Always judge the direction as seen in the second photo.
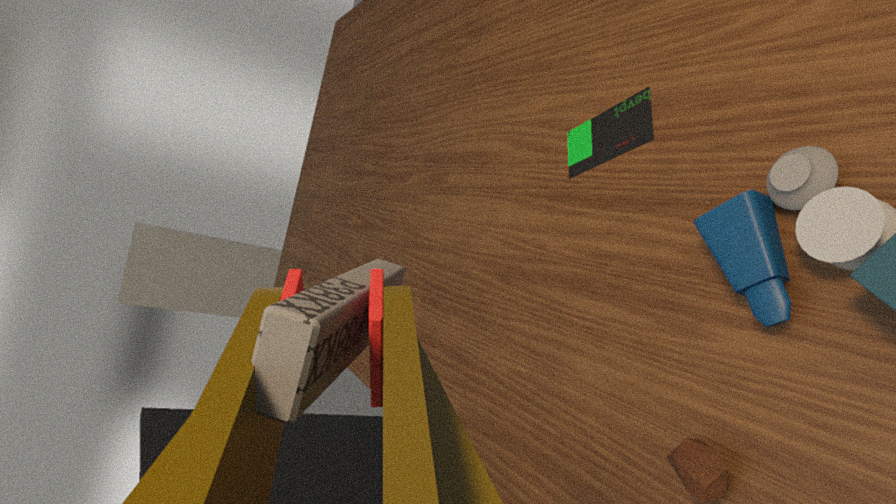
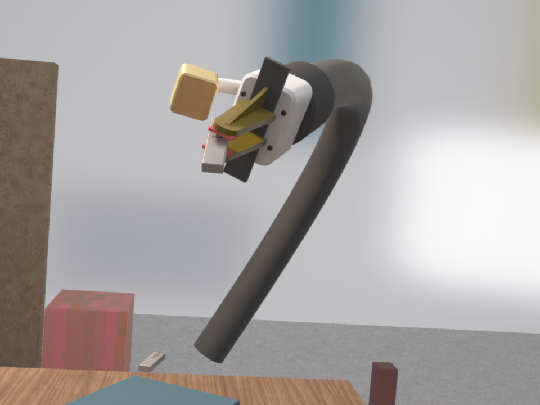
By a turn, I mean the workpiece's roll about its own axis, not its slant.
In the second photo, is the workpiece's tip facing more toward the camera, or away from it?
Toward
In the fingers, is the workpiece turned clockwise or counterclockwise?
Counterclockwise
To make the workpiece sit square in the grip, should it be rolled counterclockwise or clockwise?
Clockwise
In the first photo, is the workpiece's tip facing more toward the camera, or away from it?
Away
